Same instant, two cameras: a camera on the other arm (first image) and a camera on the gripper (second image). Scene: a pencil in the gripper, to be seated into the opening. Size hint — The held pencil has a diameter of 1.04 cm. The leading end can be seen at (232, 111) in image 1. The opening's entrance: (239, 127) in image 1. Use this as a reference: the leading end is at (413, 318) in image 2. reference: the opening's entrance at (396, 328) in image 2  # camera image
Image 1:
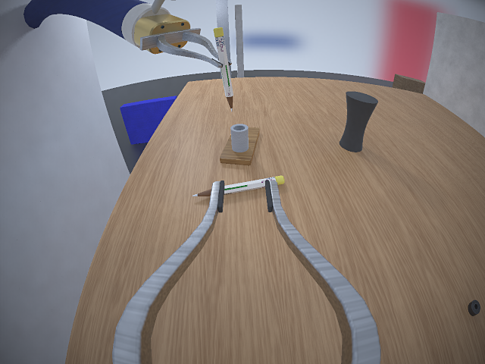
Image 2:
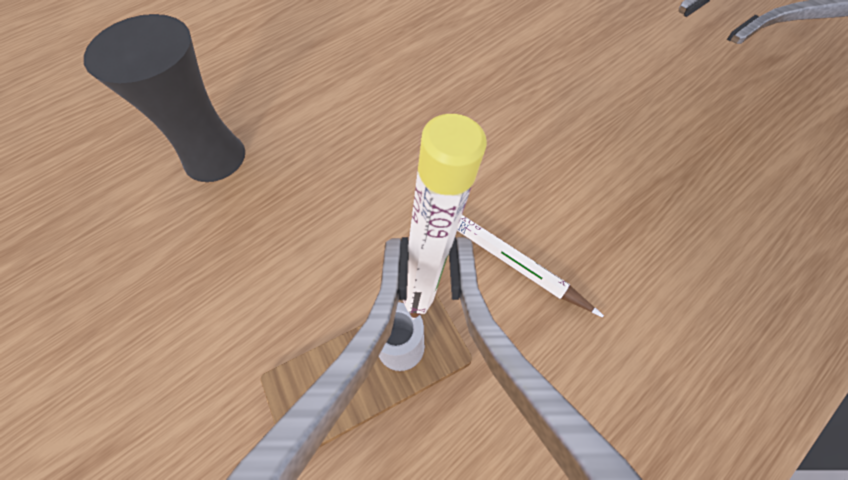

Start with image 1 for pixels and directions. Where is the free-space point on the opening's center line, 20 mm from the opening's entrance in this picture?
(238, 114)

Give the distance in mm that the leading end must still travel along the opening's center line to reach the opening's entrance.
25.3 mm

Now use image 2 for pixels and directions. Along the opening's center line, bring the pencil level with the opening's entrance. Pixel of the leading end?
(415, 336)

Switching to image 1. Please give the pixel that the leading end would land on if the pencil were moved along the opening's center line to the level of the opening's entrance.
(233, 129)

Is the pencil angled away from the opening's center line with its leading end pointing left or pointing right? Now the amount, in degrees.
Right, 6°

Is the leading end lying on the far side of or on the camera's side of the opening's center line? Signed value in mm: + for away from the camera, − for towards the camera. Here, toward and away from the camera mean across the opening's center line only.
-3.9

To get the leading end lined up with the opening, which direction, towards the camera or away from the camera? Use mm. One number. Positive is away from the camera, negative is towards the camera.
3.9

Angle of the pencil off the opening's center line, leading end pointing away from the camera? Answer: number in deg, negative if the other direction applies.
3

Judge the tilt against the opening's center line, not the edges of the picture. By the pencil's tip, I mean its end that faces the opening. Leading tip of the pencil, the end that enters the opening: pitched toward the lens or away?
Away

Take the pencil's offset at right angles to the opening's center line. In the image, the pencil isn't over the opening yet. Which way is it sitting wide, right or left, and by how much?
Left, 8.3 mm

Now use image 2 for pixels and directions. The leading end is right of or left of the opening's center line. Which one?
Right

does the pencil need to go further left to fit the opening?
yes

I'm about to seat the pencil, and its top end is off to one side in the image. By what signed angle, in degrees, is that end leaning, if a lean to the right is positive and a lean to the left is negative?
5°

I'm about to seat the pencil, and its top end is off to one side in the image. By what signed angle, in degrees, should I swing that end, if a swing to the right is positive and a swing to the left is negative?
-5°
